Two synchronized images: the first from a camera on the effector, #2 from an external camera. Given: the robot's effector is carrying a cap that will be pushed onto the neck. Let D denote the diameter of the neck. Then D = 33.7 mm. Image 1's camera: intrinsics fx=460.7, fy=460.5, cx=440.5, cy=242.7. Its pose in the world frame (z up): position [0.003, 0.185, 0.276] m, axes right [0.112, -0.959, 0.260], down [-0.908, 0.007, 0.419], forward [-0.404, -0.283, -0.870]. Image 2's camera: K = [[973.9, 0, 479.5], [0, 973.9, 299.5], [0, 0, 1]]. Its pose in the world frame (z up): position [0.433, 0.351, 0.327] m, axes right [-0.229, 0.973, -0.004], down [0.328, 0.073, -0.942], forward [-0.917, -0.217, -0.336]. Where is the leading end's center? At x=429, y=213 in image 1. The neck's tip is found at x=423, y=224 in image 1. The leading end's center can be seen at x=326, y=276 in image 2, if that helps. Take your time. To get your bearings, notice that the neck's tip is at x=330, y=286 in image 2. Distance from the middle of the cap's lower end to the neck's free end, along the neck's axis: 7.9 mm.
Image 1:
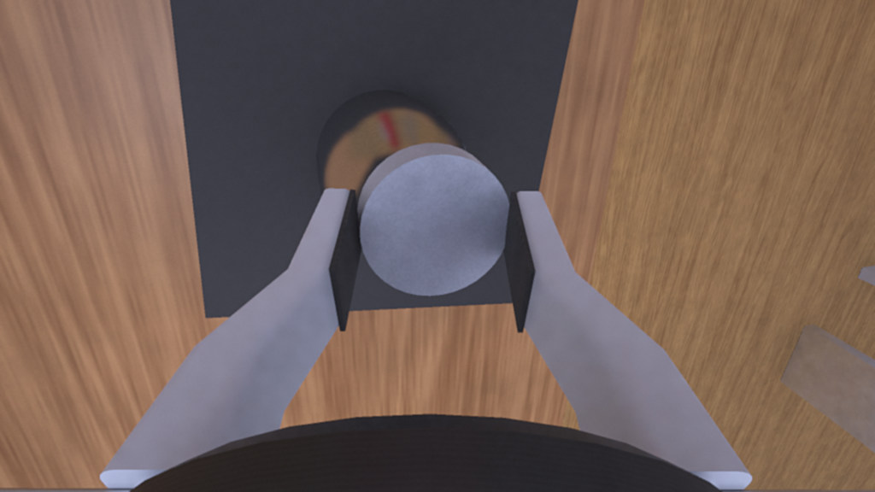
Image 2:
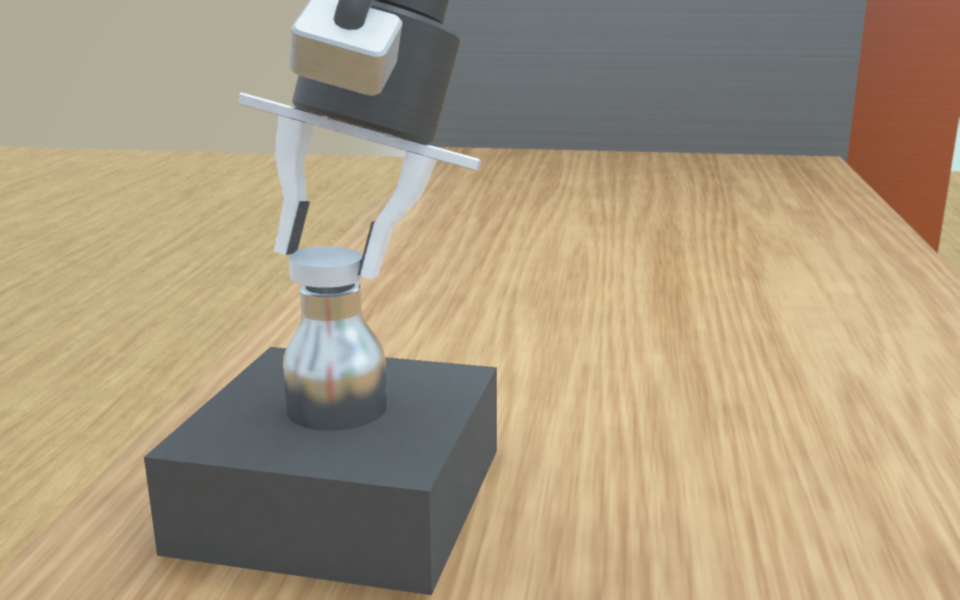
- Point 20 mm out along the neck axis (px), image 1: x=441, y=253
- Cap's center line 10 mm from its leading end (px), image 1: x=436, y=227
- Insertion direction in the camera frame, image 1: [-0.26, -0.42, 0.87]
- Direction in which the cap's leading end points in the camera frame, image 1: [-0.22, -0.44, 0.87]
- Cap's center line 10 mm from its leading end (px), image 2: x=326, y=258
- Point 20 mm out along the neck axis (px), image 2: x=328, y=251
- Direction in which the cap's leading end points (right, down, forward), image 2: [-0.04, 0.94, 0.33]
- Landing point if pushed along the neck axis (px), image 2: x=327, y=289
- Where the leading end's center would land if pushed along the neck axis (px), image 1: x=422, y=203
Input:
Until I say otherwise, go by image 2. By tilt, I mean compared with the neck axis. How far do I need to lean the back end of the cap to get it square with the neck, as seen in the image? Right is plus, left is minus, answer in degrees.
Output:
-3°
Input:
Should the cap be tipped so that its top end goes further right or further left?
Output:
left
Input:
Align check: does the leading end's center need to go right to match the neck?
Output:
Yes
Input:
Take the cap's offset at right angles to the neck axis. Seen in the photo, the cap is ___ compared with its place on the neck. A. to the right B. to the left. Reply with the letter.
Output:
B
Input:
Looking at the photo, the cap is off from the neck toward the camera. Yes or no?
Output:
Yes
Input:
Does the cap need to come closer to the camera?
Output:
No.
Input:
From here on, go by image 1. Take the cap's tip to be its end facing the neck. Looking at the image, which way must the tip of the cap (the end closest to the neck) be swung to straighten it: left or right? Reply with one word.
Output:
left
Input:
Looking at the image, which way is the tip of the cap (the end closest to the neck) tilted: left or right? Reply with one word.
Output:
right
